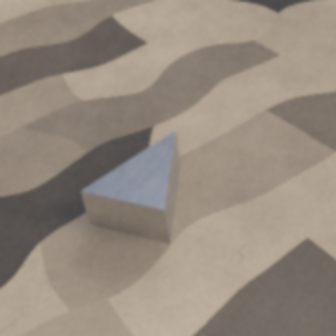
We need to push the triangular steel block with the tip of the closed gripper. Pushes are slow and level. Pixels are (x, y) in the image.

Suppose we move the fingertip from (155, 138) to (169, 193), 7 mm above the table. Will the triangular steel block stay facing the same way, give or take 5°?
No.
